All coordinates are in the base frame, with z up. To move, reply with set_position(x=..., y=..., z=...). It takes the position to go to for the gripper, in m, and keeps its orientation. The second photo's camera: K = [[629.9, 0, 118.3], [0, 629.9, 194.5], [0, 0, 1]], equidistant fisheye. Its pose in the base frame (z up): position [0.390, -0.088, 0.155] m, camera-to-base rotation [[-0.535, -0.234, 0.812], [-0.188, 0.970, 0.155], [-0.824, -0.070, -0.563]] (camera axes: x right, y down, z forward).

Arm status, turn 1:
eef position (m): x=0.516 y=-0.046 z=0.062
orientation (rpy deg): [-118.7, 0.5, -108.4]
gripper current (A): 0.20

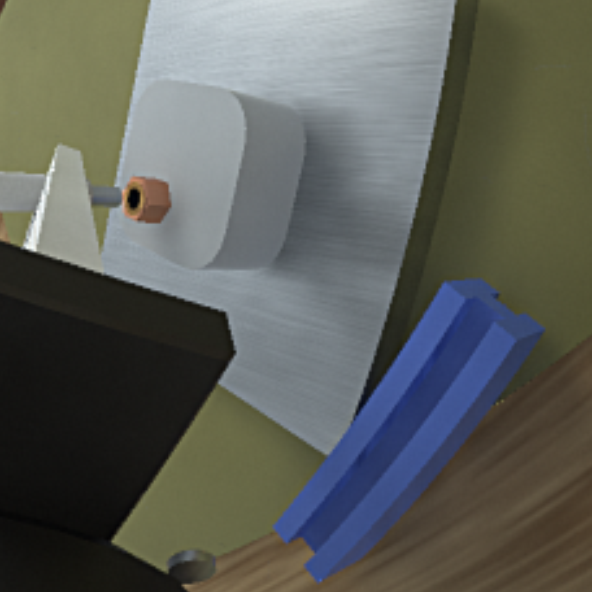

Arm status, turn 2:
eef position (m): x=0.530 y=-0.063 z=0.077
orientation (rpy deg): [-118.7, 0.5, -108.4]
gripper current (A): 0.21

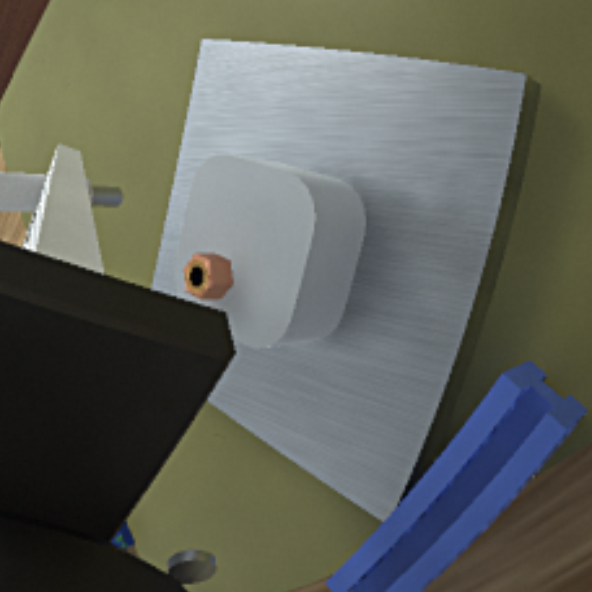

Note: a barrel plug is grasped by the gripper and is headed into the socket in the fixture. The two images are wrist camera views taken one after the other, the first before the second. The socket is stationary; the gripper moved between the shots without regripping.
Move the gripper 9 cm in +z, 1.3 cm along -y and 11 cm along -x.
set_position(x=0.420, y=-0.076, z=0.167)
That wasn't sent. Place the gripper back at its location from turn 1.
set_position(x=0.516, y=-0.046, z=0.062)
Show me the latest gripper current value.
0.21 A
